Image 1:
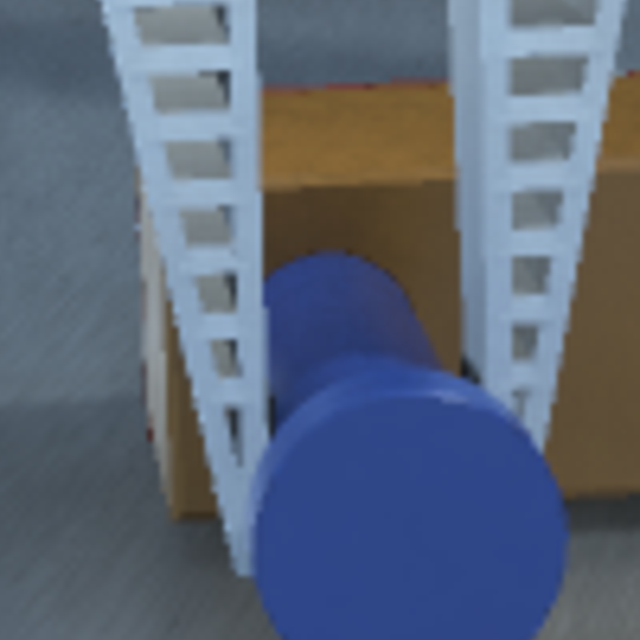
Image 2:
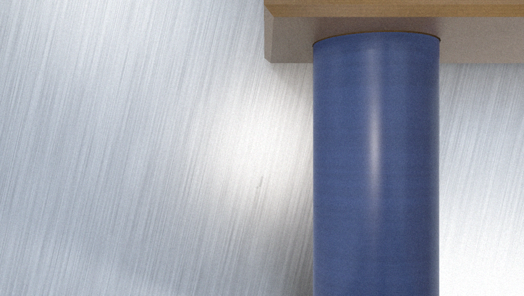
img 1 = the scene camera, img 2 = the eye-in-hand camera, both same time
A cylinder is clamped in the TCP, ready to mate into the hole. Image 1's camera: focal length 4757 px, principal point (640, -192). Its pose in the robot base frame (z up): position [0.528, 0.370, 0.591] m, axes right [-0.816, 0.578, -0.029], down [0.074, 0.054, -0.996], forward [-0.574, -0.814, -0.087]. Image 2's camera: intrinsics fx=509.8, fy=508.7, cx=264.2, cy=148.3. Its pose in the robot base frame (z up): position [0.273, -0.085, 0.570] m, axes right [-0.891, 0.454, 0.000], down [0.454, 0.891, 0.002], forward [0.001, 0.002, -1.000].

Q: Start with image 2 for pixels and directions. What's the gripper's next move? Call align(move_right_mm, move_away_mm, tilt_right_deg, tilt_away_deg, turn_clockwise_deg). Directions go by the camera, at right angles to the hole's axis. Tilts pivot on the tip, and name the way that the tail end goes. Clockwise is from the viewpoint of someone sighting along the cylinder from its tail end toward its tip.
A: align(0.0, 0.0, 0, 0, 0)
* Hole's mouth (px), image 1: (328, 342)
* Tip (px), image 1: (328, 342)
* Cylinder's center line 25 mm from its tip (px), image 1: (346, 387)
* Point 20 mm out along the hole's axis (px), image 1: (342, 376)
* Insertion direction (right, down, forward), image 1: [-0.14, -0.08, 0.99]
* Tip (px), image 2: (374, 45)
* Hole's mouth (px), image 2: (374, 44)
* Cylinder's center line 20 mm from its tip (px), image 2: (374, 164)
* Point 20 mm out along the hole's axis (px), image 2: (374, 163)
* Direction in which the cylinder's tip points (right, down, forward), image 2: [0.00, -1.00, -0.01]
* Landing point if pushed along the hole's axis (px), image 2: (374, 44)
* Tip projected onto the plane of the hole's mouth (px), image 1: (328, 342)
